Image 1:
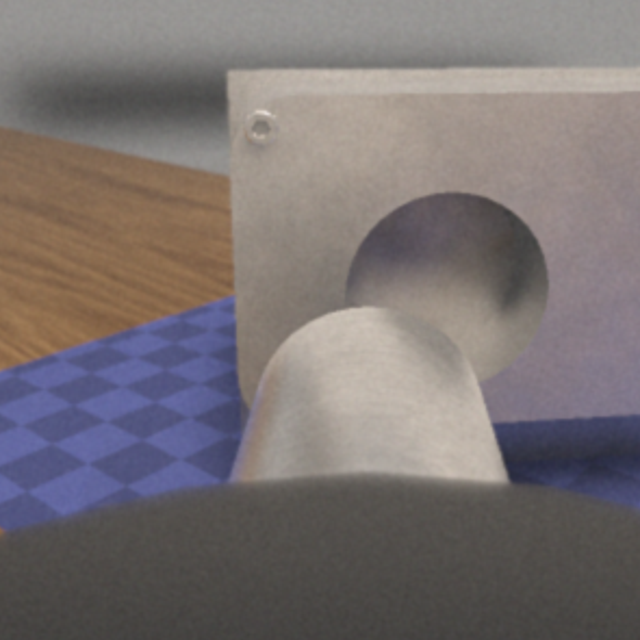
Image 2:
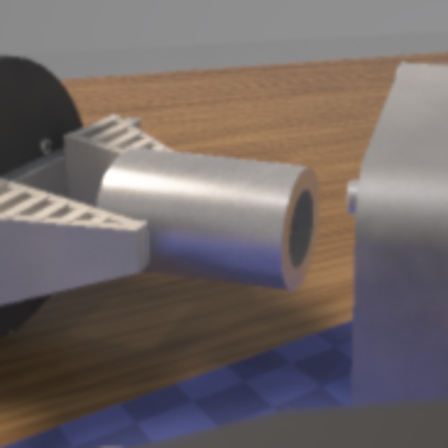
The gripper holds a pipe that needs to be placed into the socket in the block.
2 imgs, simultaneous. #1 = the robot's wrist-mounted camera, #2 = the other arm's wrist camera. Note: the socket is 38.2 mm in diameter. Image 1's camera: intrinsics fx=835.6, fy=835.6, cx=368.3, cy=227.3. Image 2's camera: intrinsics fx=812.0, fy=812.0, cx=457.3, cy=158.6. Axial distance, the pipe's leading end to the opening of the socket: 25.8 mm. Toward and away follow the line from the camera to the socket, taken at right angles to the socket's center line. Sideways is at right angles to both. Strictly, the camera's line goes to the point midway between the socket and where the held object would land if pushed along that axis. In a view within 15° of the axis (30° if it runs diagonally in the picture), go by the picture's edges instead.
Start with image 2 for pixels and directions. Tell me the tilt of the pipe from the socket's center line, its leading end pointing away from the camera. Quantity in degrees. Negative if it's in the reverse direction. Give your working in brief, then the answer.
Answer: Leading end at [301, 228]
50 mm back along its center line: [134, 208]
If it were straight, that would be at [124, 218]
The difference has a component of 7.3 px farther from the camera
At about 1.36 px/mm, that's 7.3 / 1.36 = 5.4 mm
Its tail end leans asin(5.4 / 50) = 6° that way, so its leading end points closer to the camera
Answer: -6
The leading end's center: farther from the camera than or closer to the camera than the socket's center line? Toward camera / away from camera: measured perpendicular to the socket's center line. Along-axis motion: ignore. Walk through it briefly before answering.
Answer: Image 2: leading end at [301, 228], socket at [388, 222]
Image 1: leading end at [368, 415], socket at [448, 293]
Let g be the gap along the axis, d the offset away from image 2's camera, and s the offset downward in image 2
s ≈ 3.0 mm
In image 2 it looks 24.3 mm out along the axis: 1.0 g - 0.07 d = 24.3
In image 1 it looks -20.8 mm across the axis (right is positive): -0.98 d - 0.2 s = -20.8
Solving: g = 25.7 mm, d = 20.6 mm
Answer: farther
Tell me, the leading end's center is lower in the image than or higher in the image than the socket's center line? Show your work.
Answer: Leading end at [301, 228], socket at [388, 222]
Gap along the axis ≈ 25.8 mm
Pushed straight in, it lands at [393, 233]
Its miss has a component of 11.0 px down in the image
Scale that way ≈ 3.71 px/mm
Offset = 11.0 / 3.71 = 3.0 mm
Answer: lower
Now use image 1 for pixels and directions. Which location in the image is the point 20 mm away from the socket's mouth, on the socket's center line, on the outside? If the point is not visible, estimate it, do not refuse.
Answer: [474, 332]
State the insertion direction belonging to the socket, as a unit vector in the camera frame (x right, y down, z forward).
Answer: [-0.12, -0.24, 0.96]
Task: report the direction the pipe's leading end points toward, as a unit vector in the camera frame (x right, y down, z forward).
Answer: [0.00, -0.22, 0.97]
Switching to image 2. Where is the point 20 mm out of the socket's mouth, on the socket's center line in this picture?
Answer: [311, 218]
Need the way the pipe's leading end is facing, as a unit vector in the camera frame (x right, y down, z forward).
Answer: [0.99, 0.11, -0.10]
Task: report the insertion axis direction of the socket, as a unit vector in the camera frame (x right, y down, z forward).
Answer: [1.00, 0.06, 0.01]
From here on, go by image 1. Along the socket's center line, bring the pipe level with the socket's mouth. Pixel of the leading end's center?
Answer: [351, 351]
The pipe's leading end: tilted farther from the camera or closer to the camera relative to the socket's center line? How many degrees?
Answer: farther, 4°
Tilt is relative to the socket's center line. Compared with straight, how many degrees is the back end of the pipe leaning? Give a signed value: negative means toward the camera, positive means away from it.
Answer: -4°
